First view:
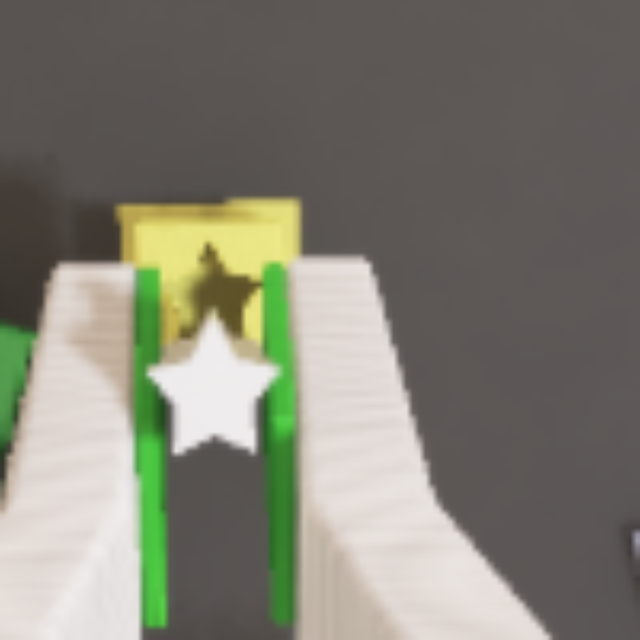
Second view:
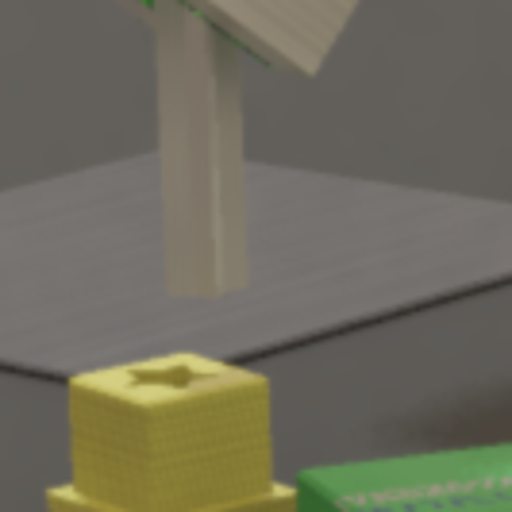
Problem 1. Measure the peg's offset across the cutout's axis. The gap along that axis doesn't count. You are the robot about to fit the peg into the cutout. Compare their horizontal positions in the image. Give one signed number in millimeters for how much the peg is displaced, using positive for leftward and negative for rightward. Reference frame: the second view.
-4 mm
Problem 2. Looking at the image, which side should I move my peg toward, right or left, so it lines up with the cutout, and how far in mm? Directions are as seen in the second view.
Left, 4 mm
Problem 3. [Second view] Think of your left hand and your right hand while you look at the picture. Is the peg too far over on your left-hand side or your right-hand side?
It's too far over on the right-hand side.
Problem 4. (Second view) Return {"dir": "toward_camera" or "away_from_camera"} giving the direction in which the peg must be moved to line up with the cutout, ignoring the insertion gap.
{"dir": "toward_camera"}
